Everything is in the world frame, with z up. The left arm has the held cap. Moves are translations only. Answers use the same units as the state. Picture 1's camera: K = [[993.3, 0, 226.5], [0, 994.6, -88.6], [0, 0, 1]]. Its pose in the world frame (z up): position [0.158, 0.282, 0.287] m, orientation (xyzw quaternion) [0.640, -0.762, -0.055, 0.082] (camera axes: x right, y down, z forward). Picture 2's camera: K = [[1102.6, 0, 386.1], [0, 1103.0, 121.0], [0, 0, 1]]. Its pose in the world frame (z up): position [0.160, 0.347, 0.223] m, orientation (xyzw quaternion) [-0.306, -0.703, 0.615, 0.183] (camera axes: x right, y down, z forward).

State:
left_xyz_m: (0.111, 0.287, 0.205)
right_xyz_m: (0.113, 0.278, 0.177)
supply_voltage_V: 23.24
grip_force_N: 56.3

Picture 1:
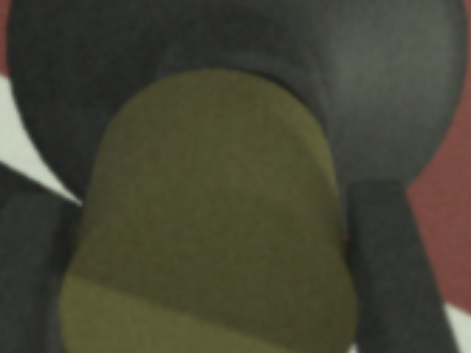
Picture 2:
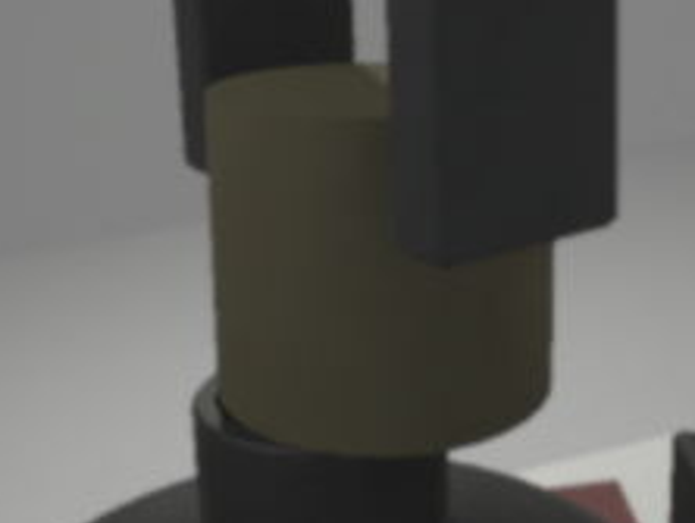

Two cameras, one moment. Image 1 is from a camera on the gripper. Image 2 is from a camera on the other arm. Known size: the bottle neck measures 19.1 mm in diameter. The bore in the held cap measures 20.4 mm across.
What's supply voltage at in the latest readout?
23.24 V

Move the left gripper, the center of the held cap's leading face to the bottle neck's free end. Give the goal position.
(0.115, 0.284, 0.205)

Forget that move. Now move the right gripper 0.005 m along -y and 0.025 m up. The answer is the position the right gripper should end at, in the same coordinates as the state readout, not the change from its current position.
(0.113, 0.273, 0.202)
